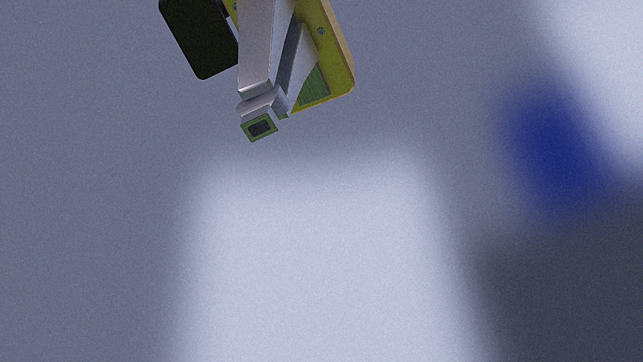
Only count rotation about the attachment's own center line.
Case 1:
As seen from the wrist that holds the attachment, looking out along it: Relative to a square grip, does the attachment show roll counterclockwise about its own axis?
no
